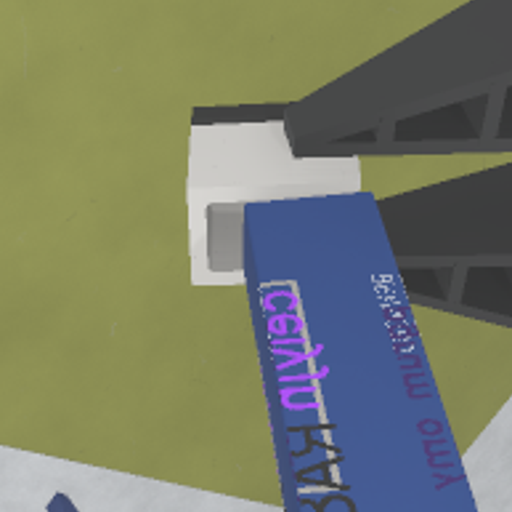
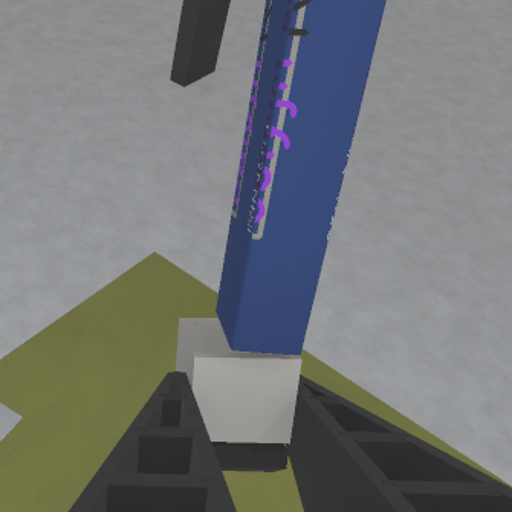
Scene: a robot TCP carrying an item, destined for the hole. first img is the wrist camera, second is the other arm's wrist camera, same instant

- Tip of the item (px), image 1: (305, 231)
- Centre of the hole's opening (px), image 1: (271, 236)
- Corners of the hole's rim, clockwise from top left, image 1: (205, 203), (340, 197), (334, 268), (208, 272)
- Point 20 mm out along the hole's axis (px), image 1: (272, 323)
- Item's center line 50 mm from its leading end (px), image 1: (363, 469)
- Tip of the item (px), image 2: (254, 331)
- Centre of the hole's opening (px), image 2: (233, 336)
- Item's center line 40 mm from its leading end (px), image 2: (301, 97)
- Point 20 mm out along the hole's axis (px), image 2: (244, 233)
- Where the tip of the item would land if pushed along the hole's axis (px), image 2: (253, 344)
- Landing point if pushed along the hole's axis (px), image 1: (305, 221)
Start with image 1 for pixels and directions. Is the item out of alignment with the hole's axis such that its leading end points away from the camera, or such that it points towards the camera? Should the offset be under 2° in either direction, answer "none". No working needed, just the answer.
Away
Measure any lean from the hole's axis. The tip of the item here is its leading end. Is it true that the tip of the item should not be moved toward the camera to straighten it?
No
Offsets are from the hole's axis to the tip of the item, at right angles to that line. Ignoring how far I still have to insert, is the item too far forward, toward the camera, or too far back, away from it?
It's too far forward.
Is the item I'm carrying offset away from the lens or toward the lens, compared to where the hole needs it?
It's offset toward the lens.
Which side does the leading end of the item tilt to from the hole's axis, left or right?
Left
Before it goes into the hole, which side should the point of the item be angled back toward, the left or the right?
It should be angled back toward the right.
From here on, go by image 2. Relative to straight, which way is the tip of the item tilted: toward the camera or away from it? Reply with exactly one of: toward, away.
away
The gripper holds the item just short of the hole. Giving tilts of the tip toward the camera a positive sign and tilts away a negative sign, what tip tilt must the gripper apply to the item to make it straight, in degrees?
+5°
